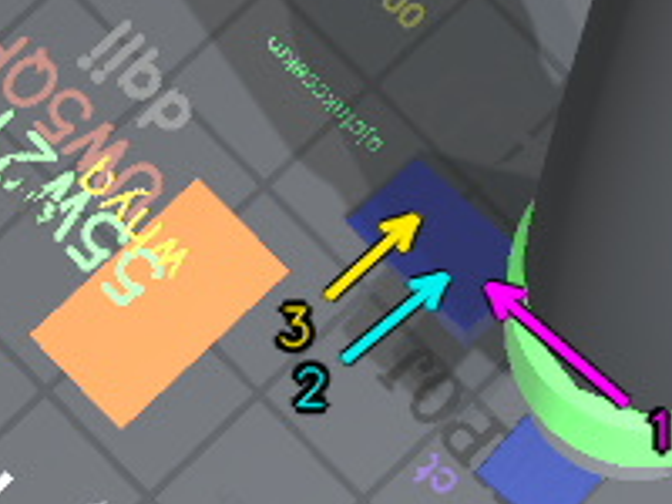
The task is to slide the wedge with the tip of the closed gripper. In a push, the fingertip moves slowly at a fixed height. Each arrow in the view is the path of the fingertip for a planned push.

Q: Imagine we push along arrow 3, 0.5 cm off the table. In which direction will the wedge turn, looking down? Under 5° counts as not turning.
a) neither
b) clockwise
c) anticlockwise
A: b
